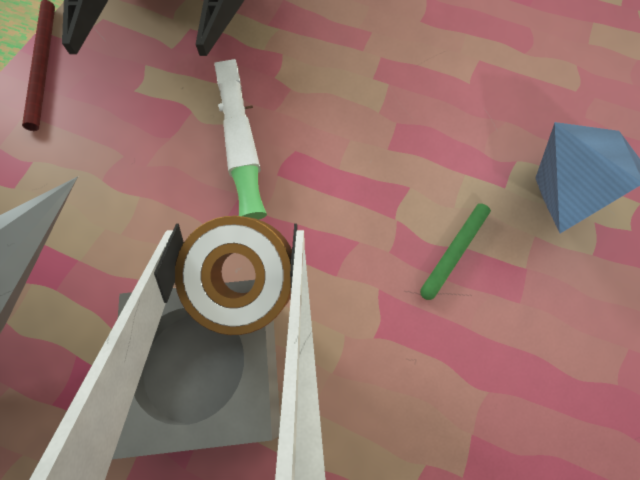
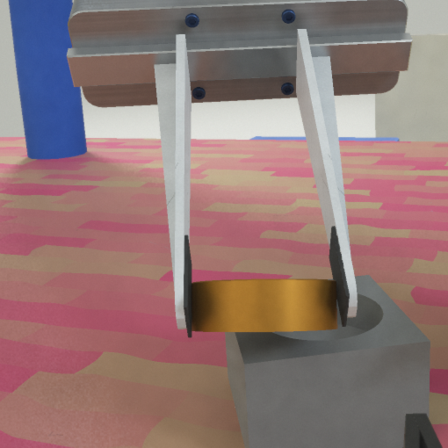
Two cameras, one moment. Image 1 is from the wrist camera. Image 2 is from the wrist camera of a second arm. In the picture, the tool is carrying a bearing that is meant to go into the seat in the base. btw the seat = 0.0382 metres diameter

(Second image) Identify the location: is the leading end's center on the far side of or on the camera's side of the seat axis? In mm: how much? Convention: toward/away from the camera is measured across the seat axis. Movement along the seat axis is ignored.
30.5 mm to the camera's side

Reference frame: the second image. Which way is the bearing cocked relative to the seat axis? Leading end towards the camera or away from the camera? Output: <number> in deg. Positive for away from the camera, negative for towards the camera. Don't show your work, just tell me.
-23.2

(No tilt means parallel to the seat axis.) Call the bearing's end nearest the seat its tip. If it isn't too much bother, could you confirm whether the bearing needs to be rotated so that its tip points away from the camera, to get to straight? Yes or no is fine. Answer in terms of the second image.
Yes
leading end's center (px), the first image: (242, 272)
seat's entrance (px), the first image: (187, 363)
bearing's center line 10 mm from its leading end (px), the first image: (234, 275)
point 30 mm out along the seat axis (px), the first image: (154, 351)
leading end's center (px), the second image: (264, 329)
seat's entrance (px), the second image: (319, 312)
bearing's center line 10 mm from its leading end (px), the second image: (264, 290)
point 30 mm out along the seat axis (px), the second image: (317, 217)
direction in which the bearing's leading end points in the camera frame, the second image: [0.01, 0.99, -0.14]
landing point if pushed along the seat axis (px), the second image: (266, 361)
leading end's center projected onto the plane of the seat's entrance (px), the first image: (246, 279)
